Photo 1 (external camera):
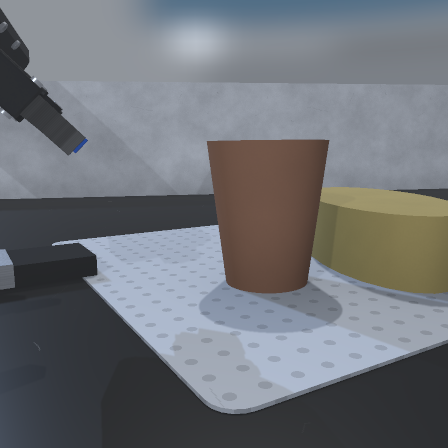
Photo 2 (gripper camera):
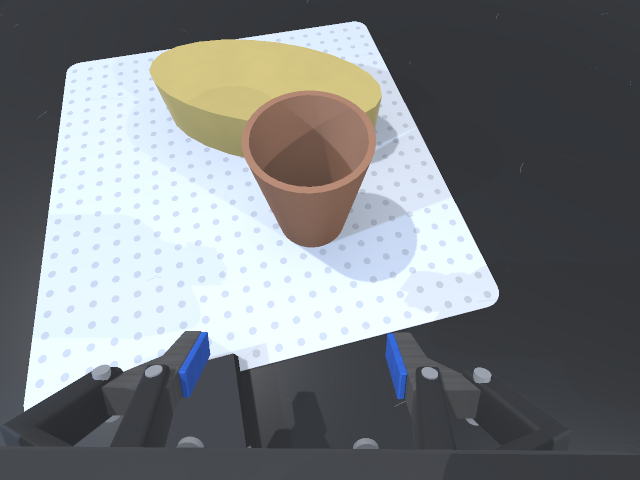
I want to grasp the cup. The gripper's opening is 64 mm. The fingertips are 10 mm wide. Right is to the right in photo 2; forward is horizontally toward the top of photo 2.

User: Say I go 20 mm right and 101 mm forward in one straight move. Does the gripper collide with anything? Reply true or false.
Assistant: true
